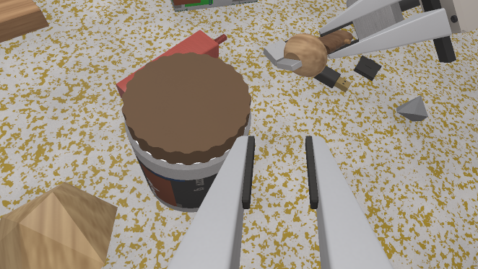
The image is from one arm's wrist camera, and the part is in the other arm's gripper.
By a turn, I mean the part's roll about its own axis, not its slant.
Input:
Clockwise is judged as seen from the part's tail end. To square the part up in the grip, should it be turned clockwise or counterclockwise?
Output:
Clockwise

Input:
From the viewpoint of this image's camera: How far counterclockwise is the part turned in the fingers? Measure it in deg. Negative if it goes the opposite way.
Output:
-18

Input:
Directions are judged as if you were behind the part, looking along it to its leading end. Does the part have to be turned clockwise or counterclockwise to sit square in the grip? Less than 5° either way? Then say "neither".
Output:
Clockwise

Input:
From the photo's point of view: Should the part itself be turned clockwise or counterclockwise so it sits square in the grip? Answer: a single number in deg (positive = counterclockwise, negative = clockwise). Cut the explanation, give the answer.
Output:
18
